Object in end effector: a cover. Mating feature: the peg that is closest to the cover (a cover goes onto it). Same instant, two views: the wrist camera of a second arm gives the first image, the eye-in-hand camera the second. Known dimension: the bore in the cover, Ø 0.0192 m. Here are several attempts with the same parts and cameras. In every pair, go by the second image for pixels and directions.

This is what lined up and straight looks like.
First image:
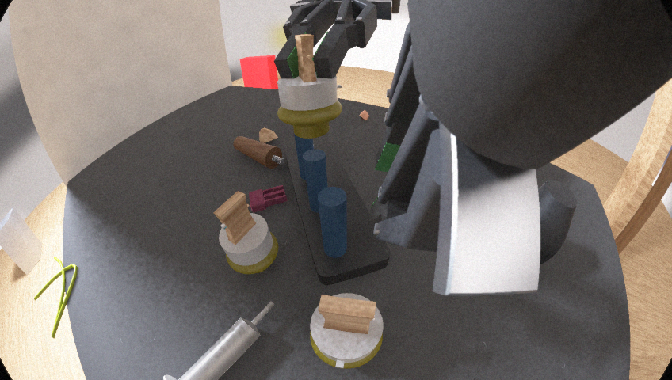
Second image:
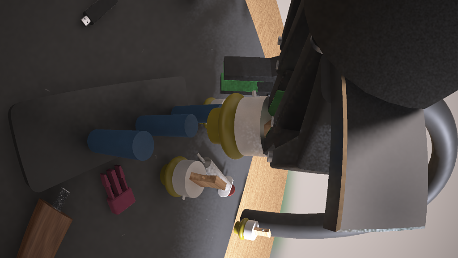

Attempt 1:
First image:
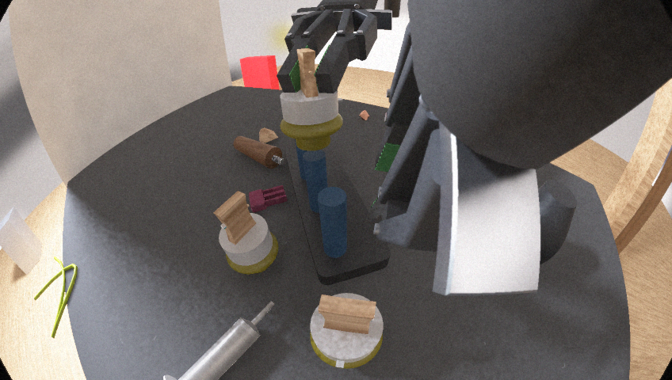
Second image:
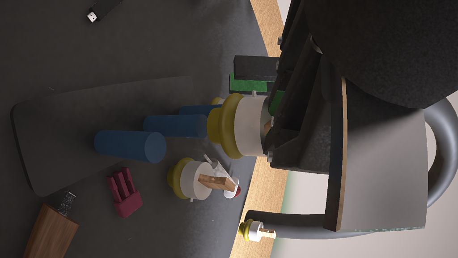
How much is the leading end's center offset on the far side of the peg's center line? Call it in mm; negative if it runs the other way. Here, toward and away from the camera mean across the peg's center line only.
-0.2
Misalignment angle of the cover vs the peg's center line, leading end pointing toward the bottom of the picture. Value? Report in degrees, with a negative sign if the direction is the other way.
0
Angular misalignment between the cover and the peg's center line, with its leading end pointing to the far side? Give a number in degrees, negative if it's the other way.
0
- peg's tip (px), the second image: (202, 126)
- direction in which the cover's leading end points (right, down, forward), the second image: [-0.90, -0.02, 0.44]

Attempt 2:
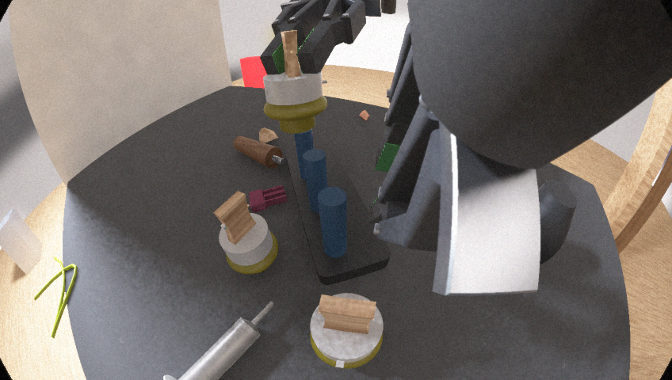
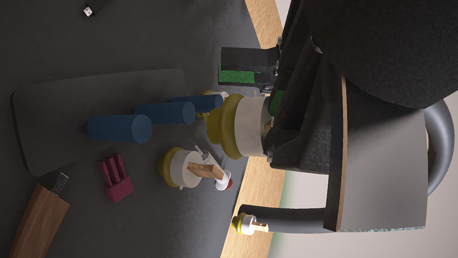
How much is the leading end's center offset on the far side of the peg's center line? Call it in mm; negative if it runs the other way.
-2.9
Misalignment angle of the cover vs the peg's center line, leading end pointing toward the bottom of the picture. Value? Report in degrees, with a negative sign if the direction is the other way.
0
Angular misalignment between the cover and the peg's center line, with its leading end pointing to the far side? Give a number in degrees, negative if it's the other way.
0
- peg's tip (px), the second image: (189, 113)
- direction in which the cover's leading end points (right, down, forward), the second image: [-0.90, -0.01, 0.44]
